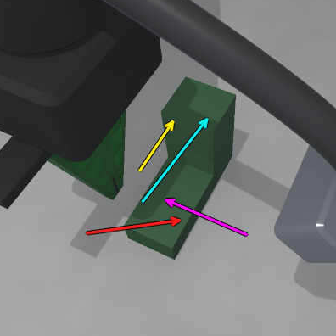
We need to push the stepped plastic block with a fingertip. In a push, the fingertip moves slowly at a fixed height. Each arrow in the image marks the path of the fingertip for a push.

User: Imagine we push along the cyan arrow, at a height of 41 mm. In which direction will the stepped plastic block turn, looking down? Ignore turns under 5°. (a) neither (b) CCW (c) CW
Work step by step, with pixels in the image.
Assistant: The push goes from [142, 201] to [206, 119].
In the image, it goes mostly up.
The center of mass is at [190, 160]. Projected to the push's height, it's at [188, 143].
The push's line passes through the center of mass.
Pushing up, through the center of mass, slides it with almost no turn.
Answer: a
